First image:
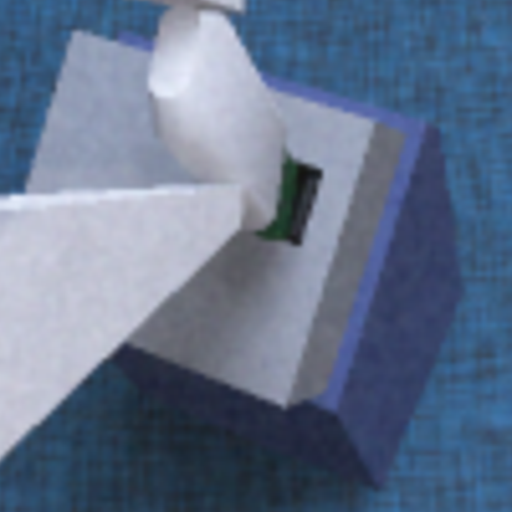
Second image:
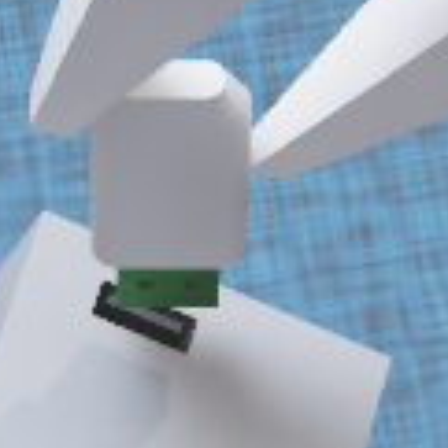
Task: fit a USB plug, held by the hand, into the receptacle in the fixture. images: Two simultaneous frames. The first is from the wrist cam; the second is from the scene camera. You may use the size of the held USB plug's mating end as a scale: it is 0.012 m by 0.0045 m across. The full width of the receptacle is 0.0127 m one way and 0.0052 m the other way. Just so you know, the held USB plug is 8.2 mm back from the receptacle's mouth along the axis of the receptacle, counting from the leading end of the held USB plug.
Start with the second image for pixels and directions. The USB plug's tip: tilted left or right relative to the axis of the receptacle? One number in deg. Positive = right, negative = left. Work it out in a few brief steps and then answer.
Tip at x=167, y=292
30 mm back along its center line: x=169, y=164
If it were straight, that would be at x=253, y=190
The difference has a component of 81.6 px left
At about 8.53 px/mm, that's 81.6 / 8.53 = 9.6 mm
Its back end leans asin(9.6 / 30) = 19° that way, so its tip points right
Answer: 19
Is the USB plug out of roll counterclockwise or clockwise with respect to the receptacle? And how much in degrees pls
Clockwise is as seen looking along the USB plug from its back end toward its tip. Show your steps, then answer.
Across its tip, its midline runs from x=116, y=292 to x=218, y=291
Matched to the receptacle, that would run from x=118, y=279 to x=216, y=304
So it's rolled about 16° counterclockwise
Answer: counterclockwise, 16°
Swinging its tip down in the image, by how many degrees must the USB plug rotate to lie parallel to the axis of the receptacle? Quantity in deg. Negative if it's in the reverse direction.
-4
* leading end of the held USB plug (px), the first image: x=278, y=202
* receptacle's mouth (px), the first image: x=297, y=203
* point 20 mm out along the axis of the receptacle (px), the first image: x=249, y=198
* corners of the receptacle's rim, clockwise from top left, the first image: x=294, y=160, x=324, y=170, x=300, y=247, x=270, y=237
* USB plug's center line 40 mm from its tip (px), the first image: x=196, y=83
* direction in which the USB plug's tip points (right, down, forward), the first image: [0.18, 0.40, 0.90]
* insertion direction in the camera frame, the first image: [0.28, 0.10, 0.95]
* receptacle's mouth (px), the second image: x=145, y=316
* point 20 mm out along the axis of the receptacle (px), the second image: x=200, y=252
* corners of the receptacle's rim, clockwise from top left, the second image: x=103, y=278, x=198, y=319, x=187, y=355, x=91, y=314
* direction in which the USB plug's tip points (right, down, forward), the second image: [-0.10, 0.50, 0.86]
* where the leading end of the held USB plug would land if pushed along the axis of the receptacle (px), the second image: x=145, y=318
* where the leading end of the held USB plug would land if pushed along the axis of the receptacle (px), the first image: x=296, y=204
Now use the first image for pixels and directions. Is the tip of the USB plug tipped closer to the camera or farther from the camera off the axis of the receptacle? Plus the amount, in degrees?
farther, 3°
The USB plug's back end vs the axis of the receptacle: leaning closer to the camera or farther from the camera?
closer
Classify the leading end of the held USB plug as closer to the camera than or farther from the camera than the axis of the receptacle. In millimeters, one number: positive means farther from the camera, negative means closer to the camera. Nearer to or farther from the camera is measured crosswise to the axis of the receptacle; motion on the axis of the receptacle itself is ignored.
0.1
